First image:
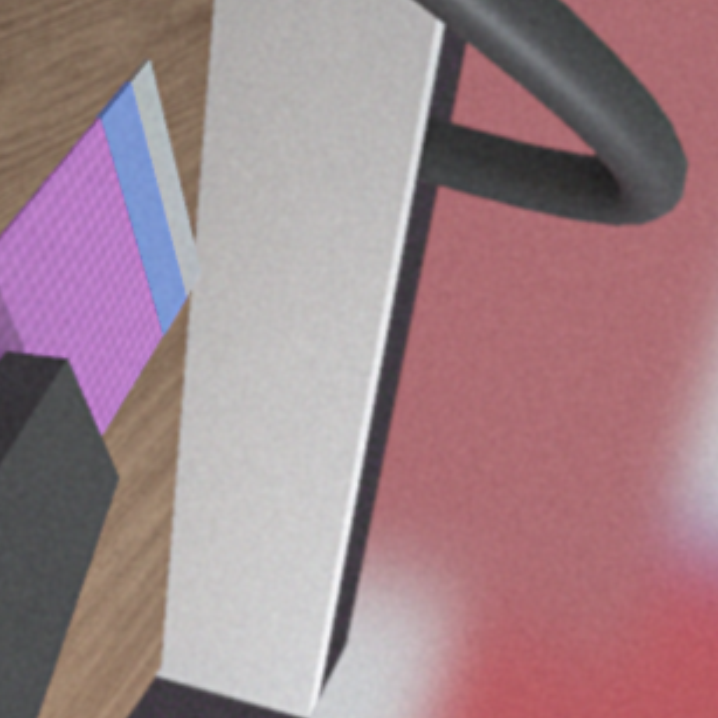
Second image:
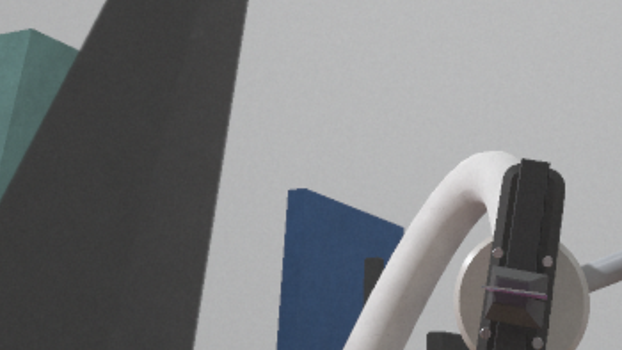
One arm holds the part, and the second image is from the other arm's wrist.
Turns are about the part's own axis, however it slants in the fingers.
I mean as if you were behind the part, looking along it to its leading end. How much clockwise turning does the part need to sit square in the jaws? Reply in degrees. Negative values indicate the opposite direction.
-2.7
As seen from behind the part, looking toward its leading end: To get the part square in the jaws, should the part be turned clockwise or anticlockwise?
anticlockwise
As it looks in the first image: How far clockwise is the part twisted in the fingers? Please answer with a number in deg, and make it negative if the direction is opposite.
+2.7
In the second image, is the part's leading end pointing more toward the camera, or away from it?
toward
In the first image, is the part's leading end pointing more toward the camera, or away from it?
away
